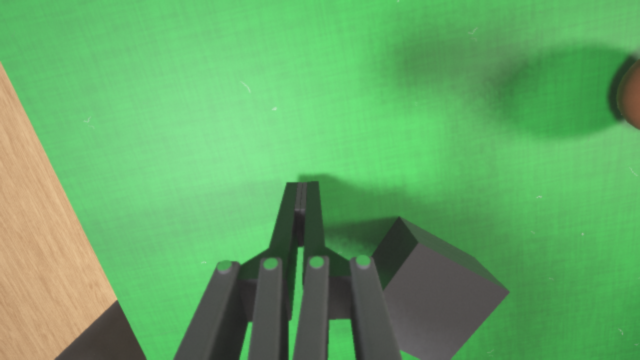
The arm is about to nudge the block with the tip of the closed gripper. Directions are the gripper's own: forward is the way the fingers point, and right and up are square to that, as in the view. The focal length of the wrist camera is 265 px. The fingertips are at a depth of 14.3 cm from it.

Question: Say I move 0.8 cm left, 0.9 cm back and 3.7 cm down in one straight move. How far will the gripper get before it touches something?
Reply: All the way

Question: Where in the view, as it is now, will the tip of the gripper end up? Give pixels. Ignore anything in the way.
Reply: [293, 262]

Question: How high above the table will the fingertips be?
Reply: 1.0 cm
